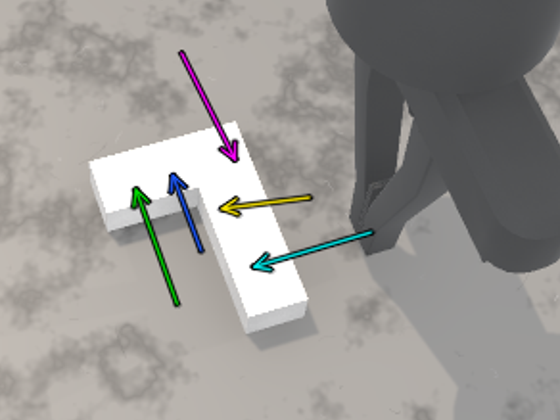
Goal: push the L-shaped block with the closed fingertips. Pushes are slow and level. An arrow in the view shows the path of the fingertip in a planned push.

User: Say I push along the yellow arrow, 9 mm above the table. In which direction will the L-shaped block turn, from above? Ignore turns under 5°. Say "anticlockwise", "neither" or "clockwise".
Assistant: neither
